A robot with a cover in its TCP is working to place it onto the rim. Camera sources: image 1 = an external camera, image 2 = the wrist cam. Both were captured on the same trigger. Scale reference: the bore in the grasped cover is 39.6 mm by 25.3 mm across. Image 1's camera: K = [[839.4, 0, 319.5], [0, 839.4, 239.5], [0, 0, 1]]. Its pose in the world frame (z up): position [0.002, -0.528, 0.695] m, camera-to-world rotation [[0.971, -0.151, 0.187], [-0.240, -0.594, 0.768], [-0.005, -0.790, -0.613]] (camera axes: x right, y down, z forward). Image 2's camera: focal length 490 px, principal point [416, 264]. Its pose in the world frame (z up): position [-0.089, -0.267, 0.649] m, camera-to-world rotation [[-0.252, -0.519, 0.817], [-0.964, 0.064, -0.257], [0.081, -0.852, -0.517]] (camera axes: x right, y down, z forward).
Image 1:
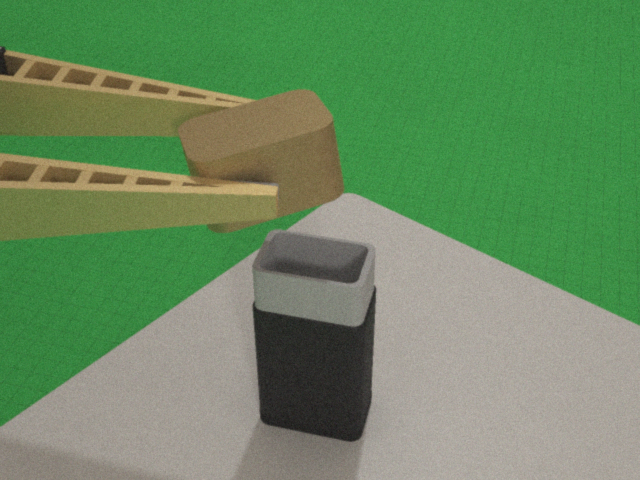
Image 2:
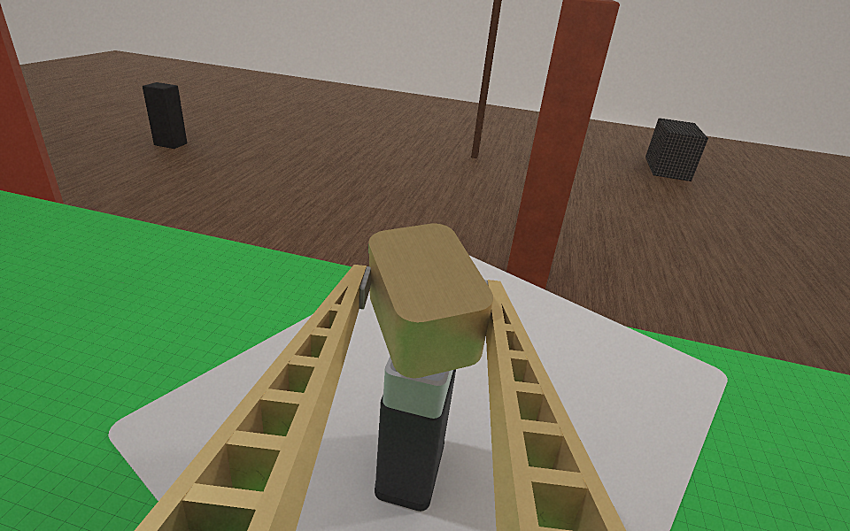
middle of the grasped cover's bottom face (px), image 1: [269, 193]
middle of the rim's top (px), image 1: [314, 257]
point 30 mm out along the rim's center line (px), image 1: [313, 181]
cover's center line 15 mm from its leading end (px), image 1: [260, 152]
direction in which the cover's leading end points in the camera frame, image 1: [0.15, 0.80, 0.58]
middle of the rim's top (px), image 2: [425, 347]
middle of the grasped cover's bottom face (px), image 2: [423, 322]
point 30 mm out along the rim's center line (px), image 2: [432, 284]
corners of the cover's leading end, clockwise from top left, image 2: [366, 288], [441, 274], [488, 362], [399, 383]
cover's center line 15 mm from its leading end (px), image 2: [425, 290]
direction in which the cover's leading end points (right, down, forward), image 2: [-0.05, 0.77, 0.64]
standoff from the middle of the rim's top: 23 mm
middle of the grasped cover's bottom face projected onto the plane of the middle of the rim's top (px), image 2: [417, 372]
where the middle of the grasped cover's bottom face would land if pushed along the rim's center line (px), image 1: [272, 251]

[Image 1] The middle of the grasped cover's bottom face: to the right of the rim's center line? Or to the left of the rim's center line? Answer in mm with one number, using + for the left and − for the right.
14

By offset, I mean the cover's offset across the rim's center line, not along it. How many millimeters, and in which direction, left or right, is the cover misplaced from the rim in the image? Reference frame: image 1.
14 mm, left

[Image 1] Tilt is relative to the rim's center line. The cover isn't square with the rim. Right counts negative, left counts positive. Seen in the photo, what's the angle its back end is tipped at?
8°

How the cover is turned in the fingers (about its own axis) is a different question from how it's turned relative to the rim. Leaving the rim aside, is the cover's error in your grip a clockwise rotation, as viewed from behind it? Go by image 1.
No

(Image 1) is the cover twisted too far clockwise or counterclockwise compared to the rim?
counterclockwise

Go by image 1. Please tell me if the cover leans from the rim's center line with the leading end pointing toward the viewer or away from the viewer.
toward

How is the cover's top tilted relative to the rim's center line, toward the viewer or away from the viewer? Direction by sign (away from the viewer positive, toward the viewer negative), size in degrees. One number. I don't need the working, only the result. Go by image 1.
3

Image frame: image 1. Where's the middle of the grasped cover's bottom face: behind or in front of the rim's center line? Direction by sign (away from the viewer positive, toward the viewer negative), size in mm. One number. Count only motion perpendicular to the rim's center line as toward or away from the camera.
4

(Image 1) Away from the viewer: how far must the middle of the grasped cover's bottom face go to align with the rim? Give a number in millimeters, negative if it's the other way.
-4

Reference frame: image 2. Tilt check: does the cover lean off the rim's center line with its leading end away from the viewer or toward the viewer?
away

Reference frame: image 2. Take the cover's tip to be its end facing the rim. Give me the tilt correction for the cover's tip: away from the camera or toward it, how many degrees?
Toward the camera, 9°
